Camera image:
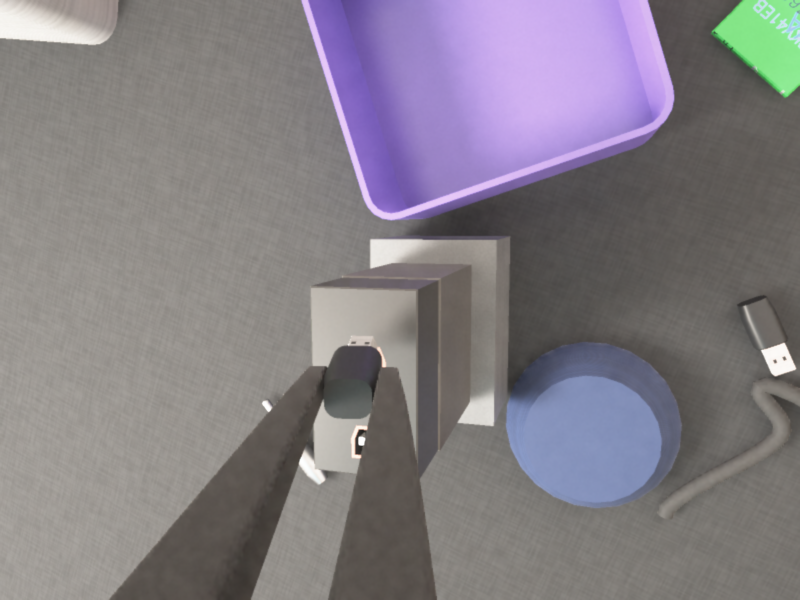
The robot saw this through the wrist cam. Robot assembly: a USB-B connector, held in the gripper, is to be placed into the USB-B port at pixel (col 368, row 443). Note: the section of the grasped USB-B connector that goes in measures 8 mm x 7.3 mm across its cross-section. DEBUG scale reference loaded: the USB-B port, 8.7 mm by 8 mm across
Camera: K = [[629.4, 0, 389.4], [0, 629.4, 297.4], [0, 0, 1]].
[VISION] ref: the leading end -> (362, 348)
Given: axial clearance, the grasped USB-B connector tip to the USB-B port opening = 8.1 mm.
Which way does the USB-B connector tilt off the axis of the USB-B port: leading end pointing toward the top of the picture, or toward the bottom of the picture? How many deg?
up, 9 degrees
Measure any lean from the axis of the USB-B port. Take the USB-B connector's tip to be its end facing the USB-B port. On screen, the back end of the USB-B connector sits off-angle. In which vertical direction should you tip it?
Up
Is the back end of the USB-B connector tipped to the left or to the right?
right
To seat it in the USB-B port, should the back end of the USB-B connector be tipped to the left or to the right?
left
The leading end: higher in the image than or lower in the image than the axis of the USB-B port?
higher
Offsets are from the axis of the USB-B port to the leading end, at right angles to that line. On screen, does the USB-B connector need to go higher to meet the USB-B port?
No
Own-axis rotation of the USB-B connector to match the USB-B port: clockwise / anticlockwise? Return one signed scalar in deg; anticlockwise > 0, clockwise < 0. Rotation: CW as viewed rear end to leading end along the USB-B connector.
1
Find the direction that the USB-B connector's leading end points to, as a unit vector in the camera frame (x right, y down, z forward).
[0.07, -0.28, 0.96]
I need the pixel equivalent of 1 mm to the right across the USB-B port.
3.3
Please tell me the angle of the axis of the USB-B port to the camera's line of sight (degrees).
28 degrees
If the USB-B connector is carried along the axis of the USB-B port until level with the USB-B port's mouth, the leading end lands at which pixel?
(372, 342)
